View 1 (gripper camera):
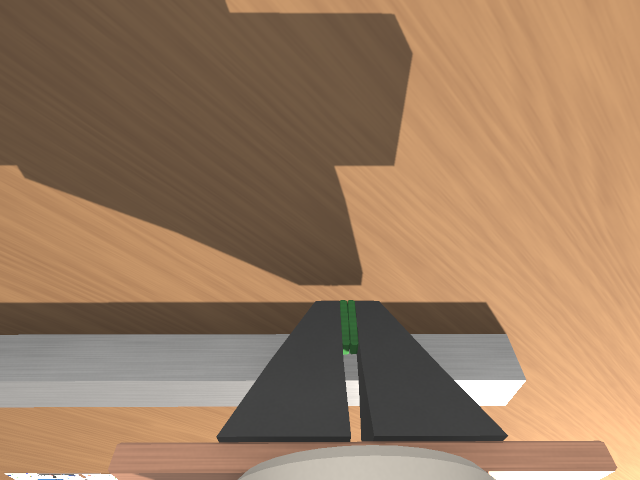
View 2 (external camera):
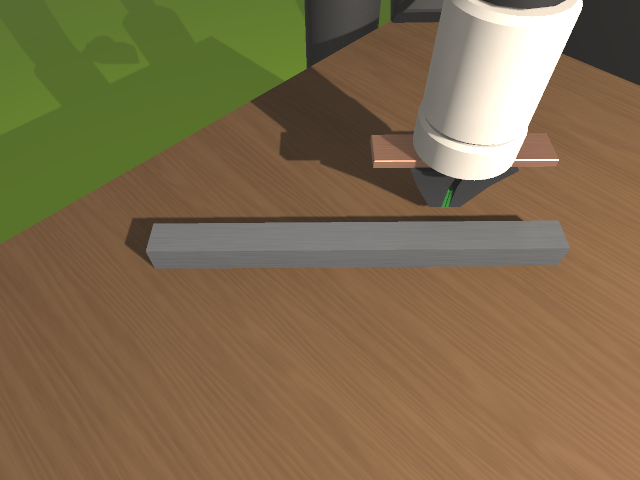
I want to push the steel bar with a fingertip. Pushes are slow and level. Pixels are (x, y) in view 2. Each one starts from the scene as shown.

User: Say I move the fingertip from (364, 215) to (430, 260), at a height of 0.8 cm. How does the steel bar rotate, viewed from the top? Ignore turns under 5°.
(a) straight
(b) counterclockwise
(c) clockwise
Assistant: c

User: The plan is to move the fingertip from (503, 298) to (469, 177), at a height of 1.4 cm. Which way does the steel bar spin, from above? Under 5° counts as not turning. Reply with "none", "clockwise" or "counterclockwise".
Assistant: counterclockwise

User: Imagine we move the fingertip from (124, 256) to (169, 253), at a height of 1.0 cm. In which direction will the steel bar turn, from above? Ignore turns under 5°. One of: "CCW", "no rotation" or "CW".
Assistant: no rotation

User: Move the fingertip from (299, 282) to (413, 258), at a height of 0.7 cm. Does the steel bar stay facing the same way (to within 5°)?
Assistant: Yes.

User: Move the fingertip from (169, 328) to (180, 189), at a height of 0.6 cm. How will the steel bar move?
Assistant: It slides, and turns clockwise by about 25° (seen from above).

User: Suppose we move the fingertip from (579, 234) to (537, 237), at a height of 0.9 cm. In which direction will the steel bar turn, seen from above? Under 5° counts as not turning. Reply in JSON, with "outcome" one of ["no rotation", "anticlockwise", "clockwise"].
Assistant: {"outcome": "no rotation"}

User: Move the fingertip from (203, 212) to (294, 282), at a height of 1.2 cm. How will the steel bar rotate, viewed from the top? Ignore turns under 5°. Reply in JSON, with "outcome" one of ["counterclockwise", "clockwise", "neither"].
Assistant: {"outcome": "counterclockwise"}

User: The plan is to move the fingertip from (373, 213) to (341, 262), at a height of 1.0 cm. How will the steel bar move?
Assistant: It slides along with almost no turn.

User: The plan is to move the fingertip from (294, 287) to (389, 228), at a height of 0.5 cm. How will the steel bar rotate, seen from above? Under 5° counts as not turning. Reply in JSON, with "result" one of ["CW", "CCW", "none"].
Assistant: {"result": "none"}

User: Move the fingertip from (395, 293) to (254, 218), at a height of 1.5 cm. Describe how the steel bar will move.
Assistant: It slides, and turns clockwise by about 10° (seen from above).

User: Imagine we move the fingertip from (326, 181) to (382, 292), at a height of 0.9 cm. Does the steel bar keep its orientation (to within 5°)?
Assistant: Yes
